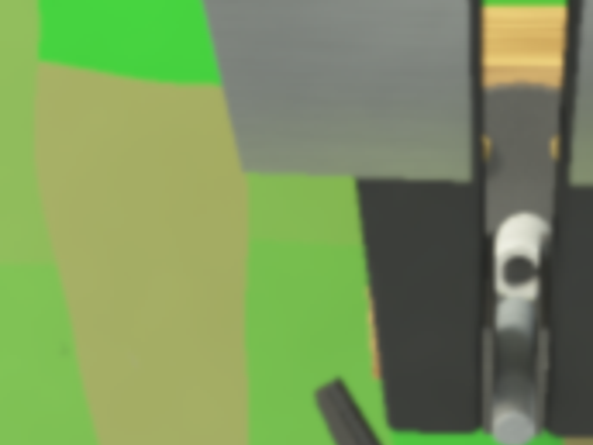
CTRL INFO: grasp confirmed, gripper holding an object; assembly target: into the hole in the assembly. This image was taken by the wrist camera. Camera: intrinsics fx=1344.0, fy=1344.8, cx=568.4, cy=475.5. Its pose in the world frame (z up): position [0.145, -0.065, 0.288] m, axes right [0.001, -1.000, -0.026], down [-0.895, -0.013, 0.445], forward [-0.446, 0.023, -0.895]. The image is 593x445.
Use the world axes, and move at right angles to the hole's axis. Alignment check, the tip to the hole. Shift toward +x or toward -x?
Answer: +x
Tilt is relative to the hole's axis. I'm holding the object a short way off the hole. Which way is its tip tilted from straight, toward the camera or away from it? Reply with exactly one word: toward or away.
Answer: toward
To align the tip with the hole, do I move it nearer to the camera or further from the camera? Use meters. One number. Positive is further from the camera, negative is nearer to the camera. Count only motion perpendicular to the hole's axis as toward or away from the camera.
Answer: -0.0025
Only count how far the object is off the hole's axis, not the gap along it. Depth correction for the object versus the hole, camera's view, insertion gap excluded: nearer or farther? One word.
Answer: nearer
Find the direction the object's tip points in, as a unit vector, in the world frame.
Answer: [0.17, 0.05, -0.98]
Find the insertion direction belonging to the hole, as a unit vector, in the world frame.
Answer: [0.00, 0.00, -1.00]
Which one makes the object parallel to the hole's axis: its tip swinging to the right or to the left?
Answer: Right
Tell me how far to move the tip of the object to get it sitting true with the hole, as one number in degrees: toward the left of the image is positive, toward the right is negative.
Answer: -5°
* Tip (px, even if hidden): (515, 311)
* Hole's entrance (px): (519, 273)
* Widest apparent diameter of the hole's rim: 38 px
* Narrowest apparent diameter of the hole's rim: 36 px
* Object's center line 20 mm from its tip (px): (514, 384)
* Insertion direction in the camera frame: [0.03, -0.45, 0.89]
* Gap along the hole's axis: 0.0100 m
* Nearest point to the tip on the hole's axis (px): (515, 294)
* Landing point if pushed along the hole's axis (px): (519, 289)
